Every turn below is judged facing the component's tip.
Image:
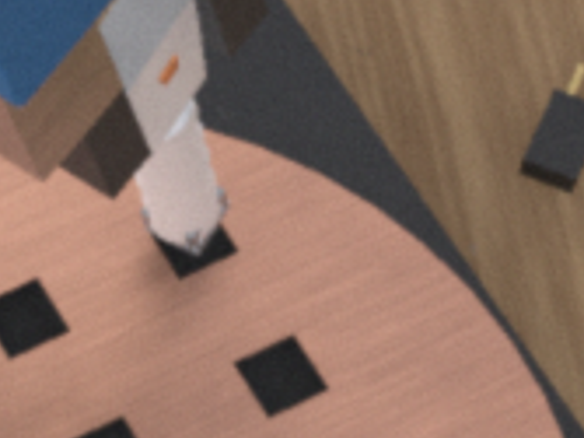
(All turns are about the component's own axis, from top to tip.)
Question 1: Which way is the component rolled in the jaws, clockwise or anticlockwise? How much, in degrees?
clockwise, 6 degrees
